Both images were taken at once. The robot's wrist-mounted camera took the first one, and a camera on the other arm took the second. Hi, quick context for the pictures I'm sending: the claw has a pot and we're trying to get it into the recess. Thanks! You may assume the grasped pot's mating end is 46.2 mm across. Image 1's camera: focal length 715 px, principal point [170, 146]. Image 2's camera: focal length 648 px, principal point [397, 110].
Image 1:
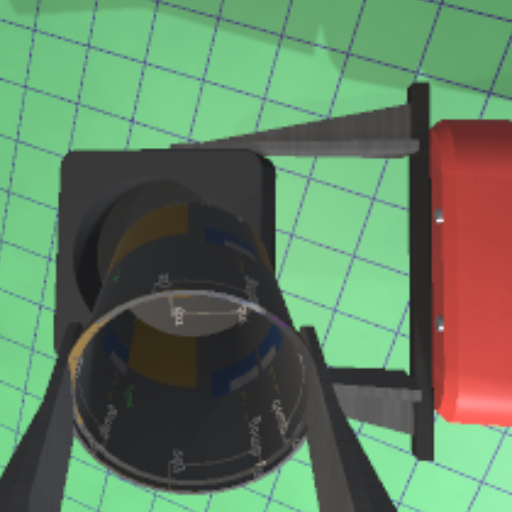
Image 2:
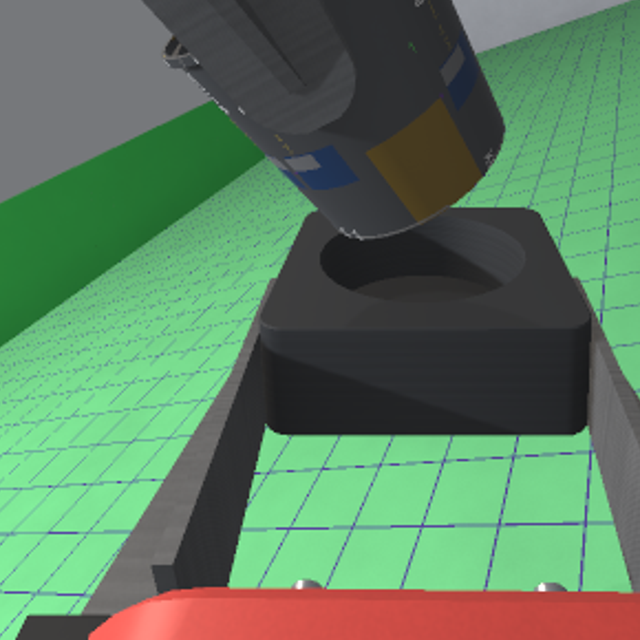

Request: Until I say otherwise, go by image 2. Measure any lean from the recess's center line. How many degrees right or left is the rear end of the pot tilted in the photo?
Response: 28.2° left.

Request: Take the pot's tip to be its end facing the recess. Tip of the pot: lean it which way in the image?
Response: Left

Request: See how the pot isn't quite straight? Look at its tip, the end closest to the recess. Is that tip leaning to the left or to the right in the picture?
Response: Right

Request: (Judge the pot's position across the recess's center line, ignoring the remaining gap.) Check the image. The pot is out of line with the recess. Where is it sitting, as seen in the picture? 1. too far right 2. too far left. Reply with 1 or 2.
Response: 2

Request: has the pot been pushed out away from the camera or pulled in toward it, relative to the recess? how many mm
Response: pulled in toward the camera, 26.1 mm

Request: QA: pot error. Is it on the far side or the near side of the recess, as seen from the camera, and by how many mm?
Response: Near side, 26.1 mm

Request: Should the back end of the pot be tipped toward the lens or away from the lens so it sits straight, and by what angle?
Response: Away from the lens, 17.2°

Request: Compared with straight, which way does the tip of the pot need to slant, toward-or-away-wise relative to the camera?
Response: Toward the camera
